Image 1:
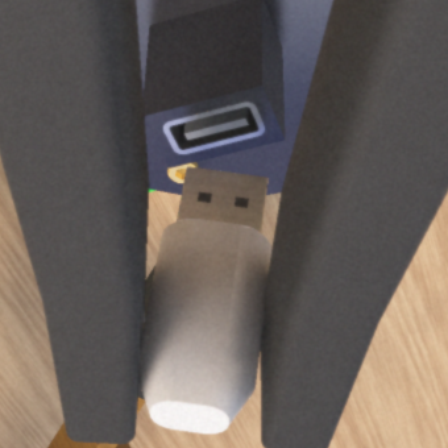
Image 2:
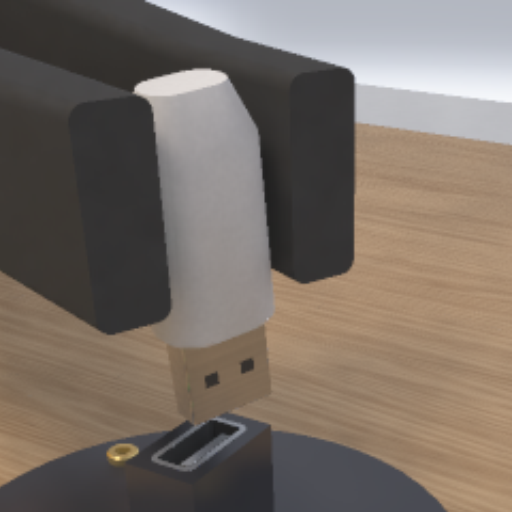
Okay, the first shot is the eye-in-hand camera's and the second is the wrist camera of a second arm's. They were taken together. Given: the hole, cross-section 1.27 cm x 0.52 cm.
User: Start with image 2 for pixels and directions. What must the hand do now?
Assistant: Tilt the gripped piece's tail end 4° to the right and 5° further from the camera, pivoting on its tip. Roll it 24° anticlockwise, as seen from its tail end. Shift the gripped piece 3.8 mm to the left and 2.2 mm further from the camera. Then push it straight in.

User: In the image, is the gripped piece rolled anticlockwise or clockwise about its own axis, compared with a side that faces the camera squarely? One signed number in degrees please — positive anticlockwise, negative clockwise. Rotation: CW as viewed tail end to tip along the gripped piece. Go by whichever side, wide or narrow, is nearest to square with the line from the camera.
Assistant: 28

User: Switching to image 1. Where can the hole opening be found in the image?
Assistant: [214, 128]

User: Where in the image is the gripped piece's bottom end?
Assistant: [226, 181]

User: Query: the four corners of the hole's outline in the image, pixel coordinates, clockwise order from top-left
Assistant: [167, 126], [249, 105], [260, 130], [180, 150]

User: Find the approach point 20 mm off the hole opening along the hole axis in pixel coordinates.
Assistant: [211, 228]

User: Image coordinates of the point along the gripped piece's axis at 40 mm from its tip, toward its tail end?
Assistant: [190, 414]

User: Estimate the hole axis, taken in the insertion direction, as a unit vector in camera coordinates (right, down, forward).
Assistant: [0.01, -0.77, 0.64]

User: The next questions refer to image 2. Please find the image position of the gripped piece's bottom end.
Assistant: [225, 403]

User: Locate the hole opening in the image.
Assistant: [199, 443]

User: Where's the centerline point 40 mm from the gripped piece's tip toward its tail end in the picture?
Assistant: [182, 87]

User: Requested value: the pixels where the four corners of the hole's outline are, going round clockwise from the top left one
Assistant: [155, 458], [211, 419], [241, 428], [187, 468]

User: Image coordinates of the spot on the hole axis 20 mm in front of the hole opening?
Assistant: [188, 304]

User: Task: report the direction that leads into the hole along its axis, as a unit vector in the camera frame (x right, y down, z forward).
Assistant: [-0.01, 0.83, 0.55]

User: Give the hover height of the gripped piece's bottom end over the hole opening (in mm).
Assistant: 6.9 mm

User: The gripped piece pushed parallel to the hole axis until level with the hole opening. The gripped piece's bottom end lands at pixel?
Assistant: [228, 449]

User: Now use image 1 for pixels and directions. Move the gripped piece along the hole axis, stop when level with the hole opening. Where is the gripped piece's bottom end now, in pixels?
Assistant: [227, 148]

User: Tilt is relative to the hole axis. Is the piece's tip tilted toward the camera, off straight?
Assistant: Yes.

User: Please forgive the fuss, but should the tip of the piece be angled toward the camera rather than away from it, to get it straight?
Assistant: No
